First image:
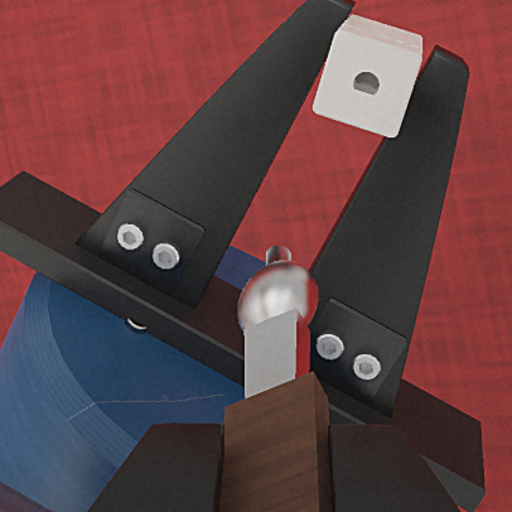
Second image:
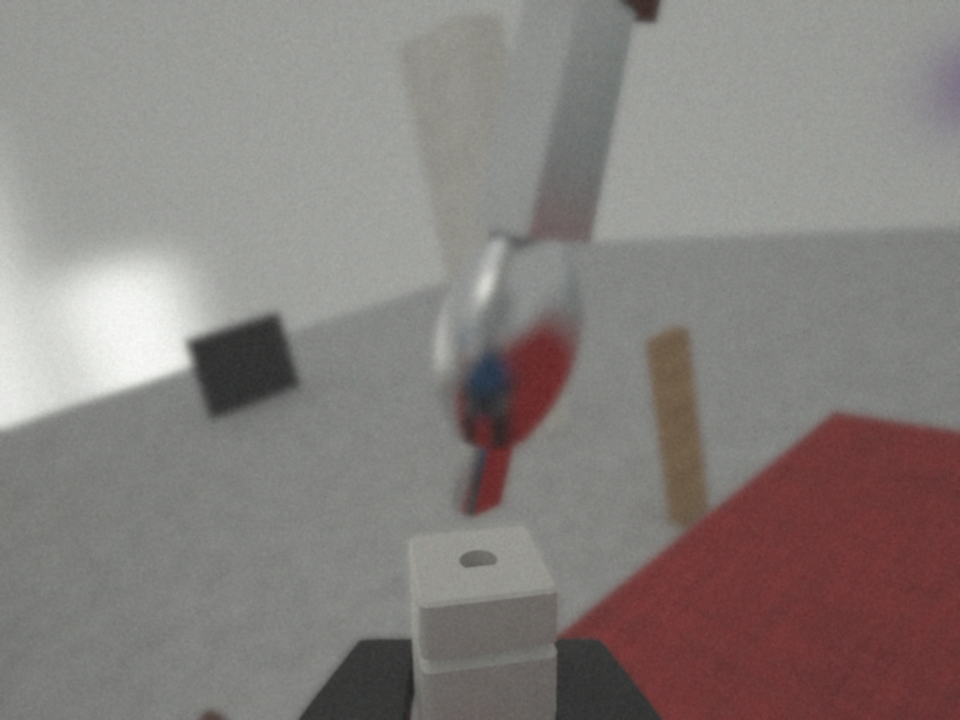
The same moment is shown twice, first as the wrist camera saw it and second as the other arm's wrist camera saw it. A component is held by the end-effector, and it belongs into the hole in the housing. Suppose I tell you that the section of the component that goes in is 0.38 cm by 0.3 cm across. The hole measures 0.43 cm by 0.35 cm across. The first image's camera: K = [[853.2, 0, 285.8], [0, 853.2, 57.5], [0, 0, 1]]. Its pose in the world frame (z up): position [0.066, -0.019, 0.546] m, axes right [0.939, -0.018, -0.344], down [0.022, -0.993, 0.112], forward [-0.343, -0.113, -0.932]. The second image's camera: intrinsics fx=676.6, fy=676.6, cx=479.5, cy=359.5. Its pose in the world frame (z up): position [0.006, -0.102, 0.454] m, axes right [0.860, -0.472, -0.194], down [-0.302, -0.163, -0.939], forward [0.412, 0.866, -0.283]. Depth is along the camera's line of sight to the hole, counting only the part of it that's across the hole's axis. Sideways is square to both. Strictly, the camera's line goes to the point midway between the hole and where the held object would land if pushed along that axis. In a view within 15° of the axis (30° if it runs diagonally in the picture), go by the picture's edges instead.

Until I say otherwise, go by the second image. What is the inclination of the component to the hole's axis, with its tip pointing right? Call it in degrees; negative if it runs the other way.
-11.6
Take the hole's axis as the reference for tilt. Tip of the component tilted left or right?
Left
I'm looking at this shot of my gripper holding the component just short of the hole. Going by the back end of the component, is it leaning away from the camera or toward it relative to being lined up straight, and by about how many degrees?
Toward the camera, 2.2°
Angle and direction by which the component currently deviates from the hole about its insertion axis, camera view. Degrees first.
41.0° counterclockwise
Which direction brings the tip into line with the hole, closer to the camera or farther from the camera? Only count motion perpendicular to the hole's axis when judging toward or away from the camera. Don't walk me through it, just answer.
farther
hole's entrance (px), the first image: (366, 84)
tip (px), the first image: (278, 255)
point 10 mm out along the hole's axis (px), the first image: (361, 96)
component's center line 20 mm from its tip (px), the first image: (277, 335)
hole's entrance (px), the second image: (478, 559)
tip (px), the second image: (475, 505)
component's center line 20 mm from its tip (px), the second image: (537, 217)
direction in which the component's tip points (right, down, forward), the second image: [-0.19, 0.94, 0.27]
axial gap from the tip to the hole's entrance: 19 mm
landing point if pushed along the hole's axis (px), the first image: (297, 213)
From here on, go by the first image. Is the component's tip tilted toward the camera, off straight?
Yes.
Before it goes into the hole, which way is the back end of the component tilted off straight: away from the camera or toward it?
The back end is tilted 3.1° away from the camera.
